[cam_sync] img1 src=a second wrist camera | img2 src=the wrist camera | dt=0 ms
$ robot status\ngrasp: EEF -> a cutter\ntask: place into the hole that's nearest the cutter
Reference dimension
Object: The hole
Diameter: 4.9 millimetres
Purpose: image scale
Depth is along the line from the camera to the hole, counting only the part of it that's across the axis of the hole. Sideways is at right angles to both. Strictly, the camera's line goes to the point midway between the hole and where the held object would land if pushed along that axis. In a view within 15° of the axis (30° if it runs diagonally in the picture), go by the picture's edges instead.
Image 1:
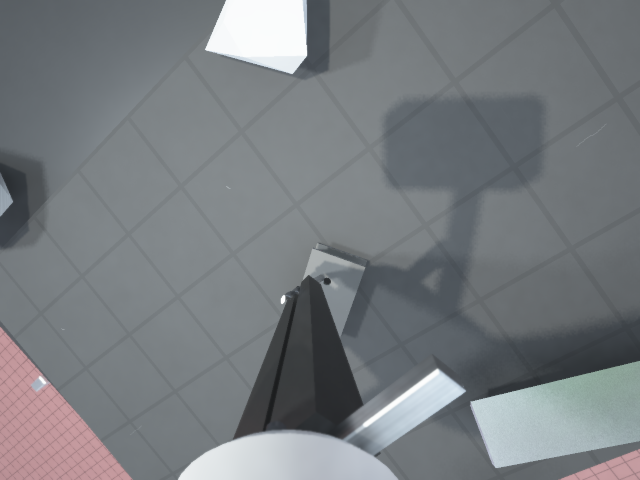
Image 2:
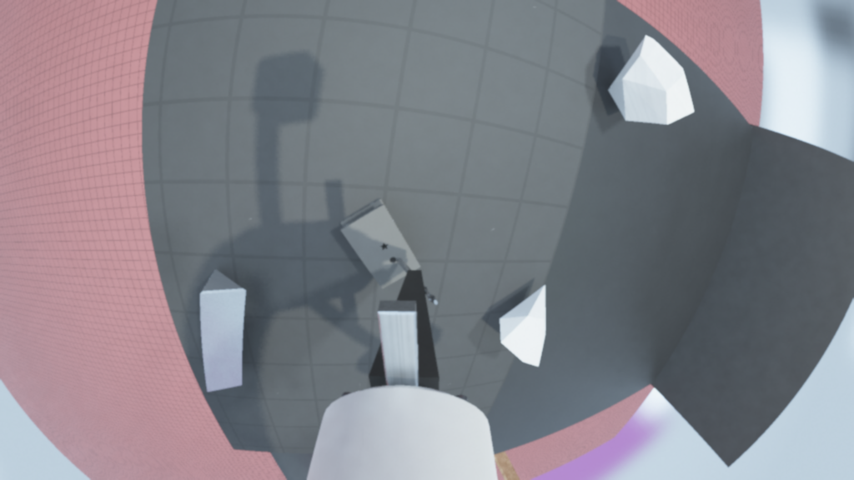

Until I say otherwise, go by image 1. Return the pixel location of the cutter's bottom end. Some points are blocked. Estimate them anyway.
[321, 277]
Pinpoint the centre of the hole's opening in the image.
[326, 281]
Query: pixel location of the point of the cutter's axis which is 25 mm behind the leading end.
[306, 286]
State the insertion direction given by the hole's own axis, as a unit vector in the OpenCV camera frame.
[0.20, -0.23, 0.95]
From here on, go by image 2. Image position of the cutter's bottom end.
[399, 260]
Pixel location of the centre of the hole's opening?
[393, 260]
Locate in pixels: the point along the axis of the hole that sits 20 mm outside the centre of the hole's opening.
[398, 273]
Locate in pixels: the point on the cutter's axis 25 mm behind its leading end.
[413, 276]
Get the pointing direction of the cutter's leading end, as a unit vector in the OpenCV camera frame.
[-0.45, -0.39, 0.81]
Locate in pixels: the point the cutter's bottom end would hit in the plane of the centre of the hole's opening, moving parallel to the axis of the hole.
[398, 259]
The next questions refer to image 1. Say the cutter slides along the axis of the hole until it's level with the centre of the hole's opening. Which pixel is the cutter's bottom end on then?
[321, 277]
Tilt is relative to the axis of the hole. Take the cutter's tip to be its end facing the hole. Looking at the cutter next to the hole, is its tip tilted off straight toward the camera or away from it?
Its tip is tilted off away from the camera.
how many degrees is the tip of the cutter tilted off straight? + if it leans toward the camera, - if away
-4°
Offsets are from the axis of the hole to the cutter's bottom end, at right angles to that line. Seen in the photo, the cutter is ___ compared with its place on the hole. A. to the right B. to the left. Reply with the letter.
B
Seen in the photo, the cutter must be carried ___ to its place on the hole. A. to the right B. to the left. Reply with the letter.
A
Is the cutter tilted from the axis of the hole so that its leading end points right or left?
right
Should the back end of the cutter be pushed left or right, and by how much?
Right, 10°
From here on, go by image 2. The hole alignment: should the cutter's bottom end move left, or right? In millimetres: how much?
left, 4.1 mm
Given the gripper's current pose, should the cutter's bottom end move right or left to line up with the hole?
left
